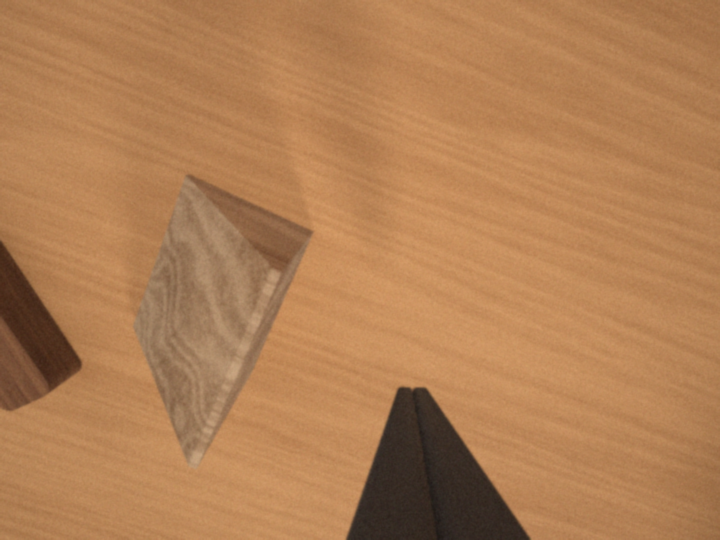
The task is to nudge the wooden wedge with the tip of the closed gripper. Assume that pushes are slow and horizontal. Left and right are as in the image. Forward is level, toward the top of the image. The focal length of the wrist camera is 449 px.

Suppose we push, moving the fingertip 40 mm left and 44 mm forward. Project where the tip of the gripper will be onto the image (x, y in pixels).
(258, 243)

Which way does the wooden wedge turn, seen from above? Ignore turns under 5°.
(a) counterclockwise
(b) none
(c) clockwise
a

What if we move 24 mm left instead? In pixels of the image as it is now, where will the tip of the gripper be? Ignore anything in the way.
(326, 399)
